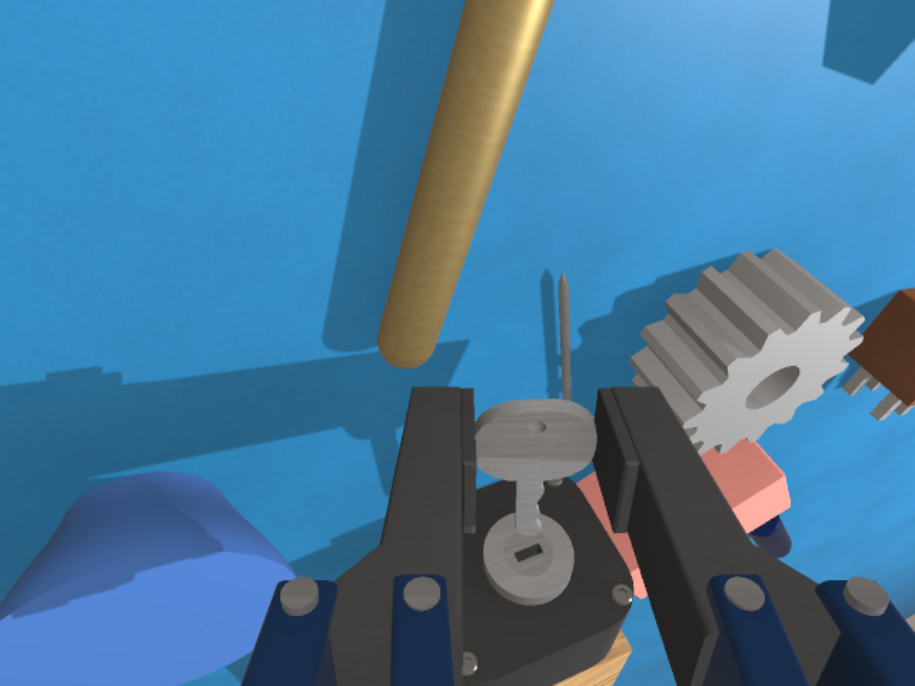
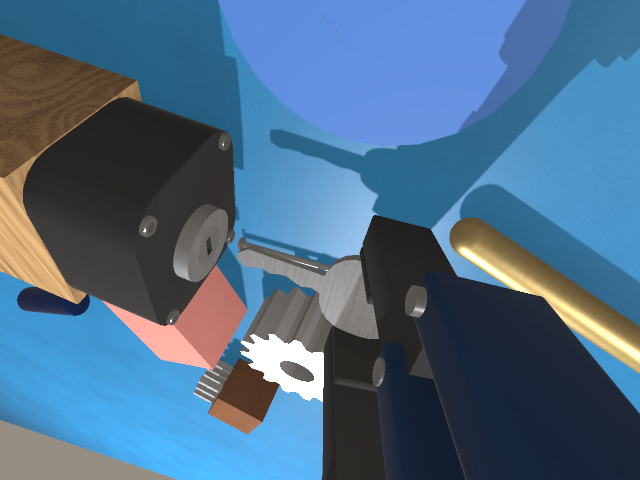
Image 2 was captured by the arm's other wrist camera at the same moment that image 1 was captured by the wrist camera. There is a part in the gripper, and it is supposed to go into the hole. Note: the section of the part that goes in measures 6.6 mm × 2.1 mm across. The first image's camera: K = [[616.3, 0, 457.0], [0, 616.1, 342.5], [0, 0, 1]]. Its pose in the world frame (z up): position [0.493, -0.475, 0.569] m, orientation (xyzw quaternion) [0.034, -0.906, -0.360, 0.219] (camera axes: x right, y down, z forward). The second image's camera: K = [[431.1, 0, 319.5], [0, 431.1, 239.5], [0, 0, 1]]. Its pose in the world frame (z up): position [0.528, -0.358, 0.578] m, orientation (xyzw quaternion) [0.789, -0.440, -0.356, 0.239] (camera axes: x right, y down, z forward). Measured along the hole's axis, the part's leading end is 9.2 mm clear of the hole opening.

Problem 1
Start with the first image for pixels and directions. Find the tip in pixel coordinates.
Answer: x=528, y=532
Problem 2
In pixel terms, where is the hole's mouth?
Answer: x=528, y=552
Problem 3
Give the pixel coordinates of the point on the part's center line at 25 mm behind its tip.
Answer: x=531, y=478
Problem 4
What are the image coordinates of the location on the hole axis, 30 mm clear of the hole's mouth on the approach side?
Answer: x=536, y=492
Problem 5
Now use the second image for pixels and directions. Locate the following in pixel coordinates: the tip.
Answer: x=238, y=253
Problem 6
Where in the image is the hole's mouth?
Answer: x=209, y=245
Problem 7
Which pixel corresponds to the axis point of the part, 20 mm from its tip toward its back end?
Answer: x=301, y=276
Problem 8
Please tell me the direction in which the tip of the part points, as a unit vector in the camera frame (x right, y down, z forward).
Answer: [-0.94, -0.32, 0.16]
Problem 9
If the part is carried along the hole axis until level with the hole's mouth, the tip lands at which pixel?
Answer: x=211, y=243
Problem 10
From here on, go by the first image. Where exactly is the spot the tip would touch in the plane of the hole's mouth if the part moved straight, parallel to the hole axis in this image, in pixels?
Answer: x=526, y=548
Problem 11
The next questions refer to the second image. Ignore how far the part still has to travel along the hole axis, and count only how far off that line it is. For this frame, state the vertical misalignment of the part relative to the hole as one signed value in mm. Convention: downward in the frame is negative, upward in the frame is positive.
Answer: +1 mm
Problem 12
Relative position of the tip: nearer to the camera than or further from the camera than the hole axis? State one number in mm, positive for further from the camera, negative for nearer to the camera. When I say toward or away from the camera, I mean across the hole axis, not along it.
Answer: 1
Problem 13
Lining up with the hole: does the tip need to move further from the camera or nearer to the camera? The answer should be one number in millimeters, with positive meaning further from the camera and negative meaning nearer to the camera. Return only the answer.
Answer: -1
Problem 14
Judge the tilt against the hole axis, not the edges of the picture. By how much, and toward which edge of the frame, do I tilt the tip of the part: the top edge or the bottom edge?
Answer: 2° toward the top edge
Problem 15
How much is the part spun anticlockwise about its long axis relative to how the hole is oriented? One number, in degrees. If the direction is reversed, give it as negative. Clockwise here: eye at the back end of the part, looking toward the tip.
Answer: -22
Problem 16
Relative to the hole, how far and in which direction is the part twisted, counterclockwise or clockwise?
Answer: It's twisted 22° clockwise.
